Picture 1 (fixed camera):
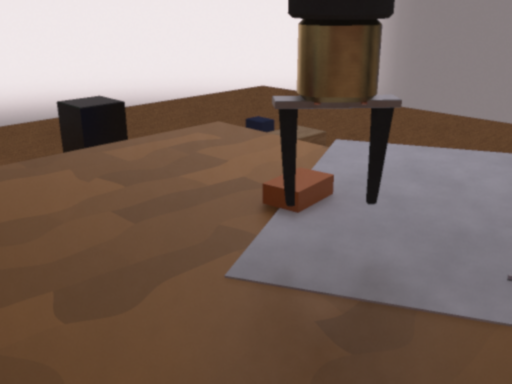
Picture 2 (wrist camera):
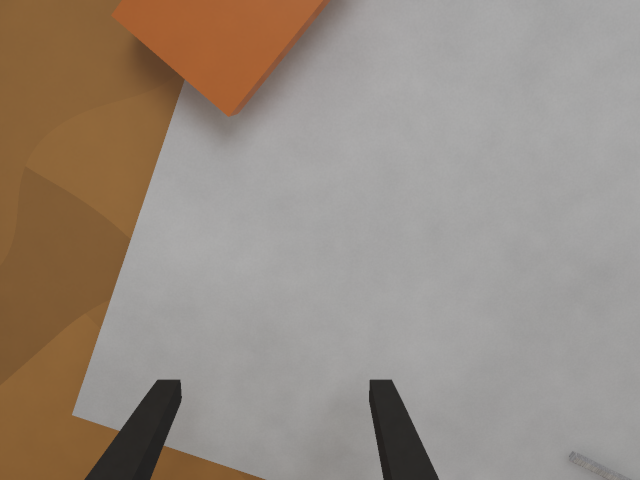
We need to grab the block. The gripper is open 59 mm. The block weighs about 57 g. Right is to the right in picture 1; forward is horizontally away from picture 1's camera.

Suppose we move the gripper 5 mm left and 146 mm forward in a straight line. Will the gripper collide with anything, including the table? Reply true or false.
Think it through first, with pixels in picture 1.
Path of the gripper's tip: [330, 203] to [307, 154]
Height above the table: 41 mm to 41 mm
Nothing is in the way.
Answer: false
